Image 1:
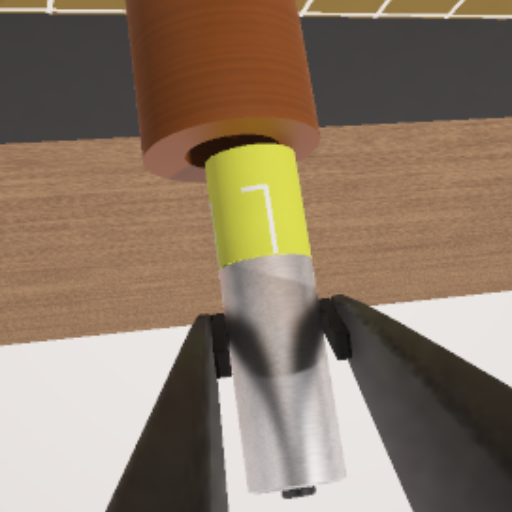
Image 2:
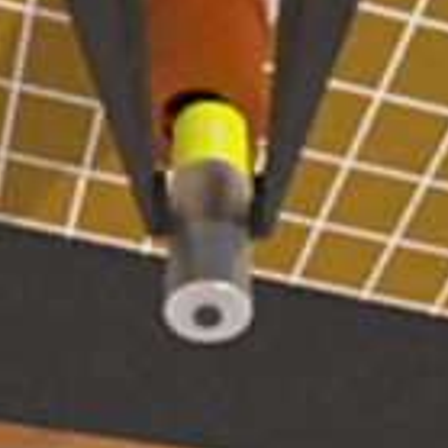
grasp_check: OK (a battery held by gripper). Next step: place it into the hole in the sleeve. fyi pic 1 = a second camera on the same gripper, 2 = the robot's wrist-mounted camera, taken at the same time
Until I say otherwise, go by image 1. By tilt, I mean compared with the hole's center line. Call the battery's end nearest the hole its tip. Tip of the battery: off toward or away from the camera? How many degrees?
Toward, 2°

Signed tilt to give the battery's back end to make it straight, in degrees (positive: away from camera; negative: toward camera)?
-2°

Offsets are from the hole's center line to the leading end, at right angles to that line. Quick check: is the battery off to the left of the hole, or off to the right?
It's off to the right.

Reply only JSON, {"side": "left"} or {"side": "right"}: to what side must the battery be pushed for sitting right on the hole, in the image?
{"side": "left"}

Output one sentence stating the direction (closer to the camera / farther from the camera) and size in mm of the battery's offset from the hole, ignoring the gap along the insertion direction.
The battery is 2.5 mm farther from the camera.

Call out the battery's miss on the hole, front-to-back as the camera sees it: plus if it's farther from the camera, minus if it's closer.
+2.5 mm
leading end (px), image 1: (249, 157)
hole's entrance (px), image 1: (232, 152)
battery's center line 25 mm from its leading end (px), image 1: (272, 313)
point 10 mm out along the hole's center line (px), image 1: (241, 213)
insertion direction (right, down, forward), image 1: [-0.15, -0.94, 0.32]
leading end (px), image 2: (209, 130)
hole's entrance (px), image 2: (196, 119)
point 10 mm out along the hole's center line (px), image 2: (196, 149)
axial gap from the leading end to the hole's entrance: 0.3 mm
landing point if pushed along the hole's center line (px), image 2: (209, 129)
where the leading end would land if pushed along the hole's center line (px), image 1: (249, 155)

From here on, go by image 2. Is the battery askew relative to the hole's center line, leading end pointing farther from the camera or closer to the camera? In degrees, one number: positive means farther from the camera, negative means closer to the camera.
-2

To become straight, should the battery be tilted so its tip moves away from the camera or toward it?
It should be tilted so its tip moves away from the camera.
